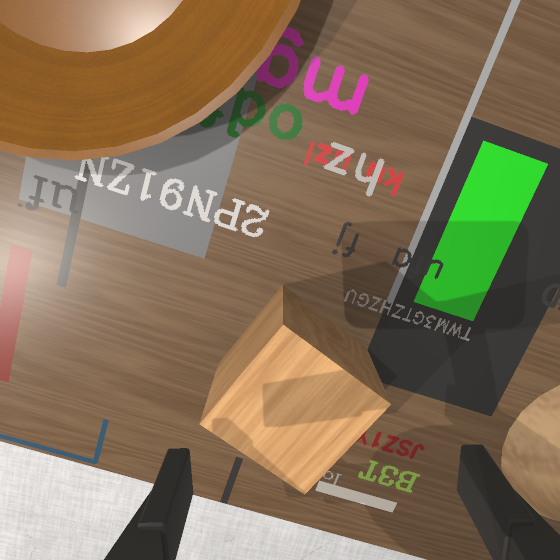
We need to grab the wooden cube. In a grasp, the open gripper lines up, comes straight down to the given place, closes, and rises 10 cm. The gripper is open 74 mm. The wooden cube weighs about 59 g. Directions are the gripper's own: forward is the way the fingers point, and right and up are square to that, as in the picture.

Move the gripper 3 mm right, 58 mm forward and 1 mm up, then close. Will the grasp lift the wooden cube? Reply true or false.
false

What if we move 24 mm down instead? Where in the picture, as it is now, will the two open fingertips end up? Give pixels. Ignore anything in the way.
(198, 541) and (450, 538)

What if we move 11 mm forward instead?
(198, 447) and (444, 443)

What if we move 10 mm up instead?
(190, 439) and (463, 435)

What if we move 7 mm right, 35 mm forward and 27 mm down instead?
(234, 469) and (435, 466)

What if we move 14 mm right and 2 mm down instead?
(243, 475) and (509, 472)

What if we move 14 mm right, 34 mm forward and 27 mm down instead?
(252, 470) and (453, 468)

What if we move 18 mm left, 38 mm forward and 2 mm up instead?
(163, 396) and (369, 393)

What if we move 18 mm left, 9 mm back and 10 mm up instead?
(110, 461) and (402, 458)
